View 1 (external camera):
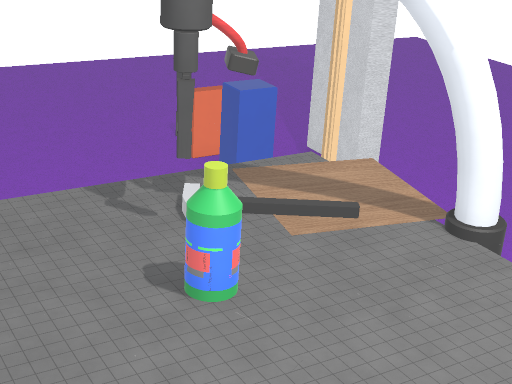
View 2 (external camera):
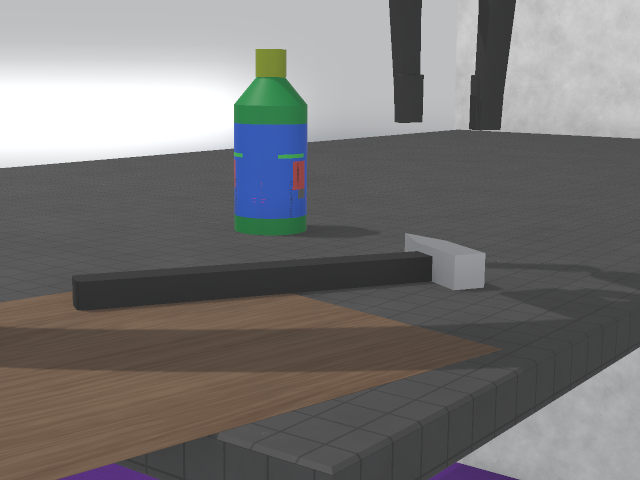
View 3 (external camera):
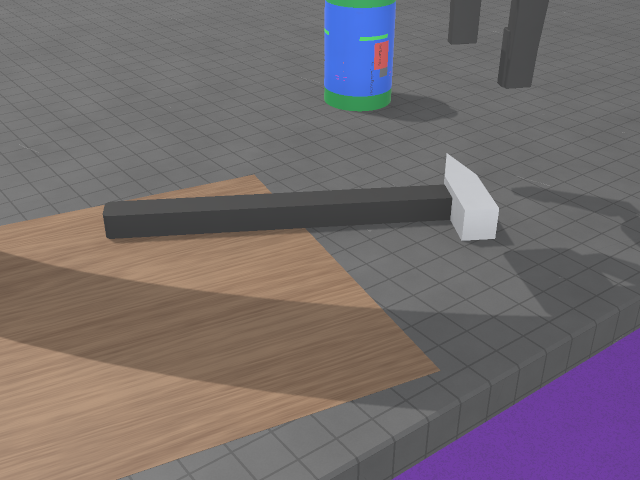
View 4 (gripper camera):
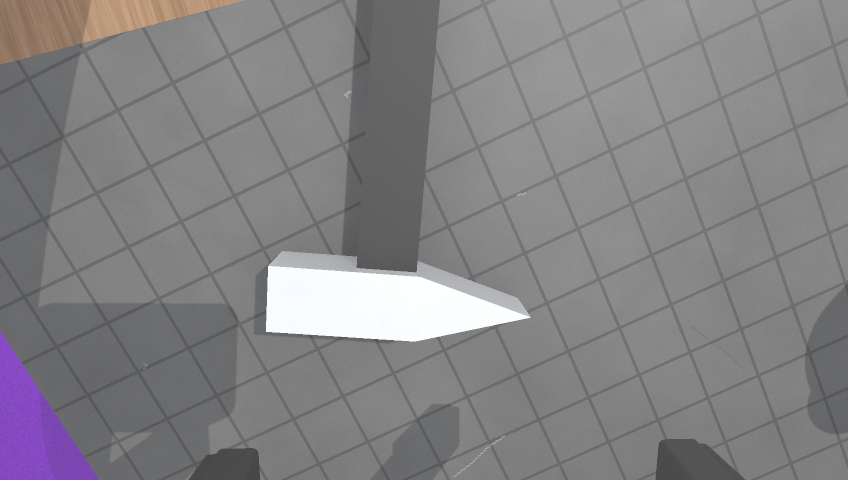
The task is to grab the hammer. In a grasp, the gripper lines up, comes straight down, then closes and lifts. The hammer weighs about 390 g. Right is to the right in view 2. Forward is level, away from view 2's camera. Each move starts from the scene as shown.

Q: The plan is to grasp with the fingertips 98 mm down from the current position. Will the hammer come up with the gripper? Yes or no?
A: No

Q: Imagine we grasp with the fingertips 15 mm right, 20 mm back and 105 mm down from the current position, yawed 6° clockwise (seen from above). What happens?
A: It slips out as the fingers close.

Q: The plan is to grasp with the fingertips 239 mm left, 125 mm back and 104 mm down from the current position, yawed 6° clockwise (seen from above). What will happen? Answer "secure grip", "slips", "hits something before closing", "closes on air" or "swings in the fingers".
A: swings in the fingers
